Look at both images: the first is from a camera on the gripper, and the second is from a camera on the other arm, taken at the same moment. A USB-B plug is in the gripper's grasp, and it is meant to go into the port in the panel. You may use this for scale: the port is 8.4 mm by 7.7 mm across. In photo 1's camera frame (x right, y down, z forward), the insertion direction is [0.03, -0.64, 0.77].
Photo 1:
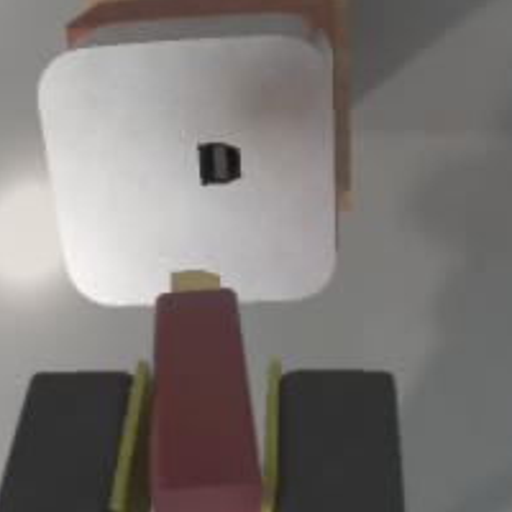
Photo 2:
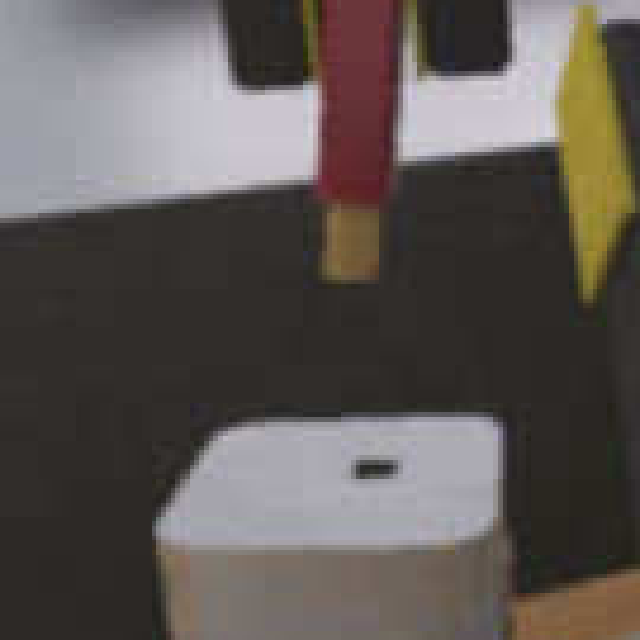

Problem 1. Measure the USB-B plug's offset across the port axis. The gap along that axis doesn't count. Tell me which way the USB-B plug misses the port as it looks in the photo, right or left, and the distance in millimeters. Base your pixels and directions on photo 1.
Right, 3 millimeters
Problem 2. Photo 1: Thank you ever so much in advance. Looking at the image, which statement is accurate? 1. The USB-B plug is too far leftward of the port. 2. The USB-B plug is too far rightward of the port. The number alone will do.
2
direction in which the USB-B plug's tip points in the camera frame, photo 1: [-0.13, -0.62, 0.77]
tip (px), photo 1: (196, 292)
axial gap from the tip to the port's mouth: 37 mm
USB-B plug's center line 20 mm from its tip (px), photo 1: (200, 362)
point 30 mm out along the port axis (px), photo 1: (198, 230)
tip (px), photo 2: (351, 273)
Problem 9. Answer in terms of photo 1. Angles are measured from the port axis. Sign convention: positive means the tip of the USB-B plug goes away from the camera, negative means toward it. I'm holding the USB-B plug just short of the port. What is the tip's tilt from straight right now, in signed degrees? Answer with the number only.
3
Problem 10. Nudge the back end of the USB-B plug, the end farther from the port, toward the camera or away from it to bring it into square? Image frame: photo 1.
Away from it
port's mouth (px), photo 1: (219, 163)
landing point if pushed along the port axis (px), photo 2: (370, 487)
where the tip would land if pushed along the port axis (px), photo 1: (222, 200)
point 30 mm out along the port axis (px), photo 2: (361, 300)
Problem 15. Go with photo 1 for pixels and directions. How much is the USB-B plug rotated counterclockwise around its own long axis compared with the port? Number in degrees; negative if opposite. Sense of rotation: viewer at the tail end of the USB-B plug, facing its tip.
-1
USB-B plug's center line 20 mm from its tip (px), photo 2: (359, 147)
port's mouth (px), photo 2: (376, 469)
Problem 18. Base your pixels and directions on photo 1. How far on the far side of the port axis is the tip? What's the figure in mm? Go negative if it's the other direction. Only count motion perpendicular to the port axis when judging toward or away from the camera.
7
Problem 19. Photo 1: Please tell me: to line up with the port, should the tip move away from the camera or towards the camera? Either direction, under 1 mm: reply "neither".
towards
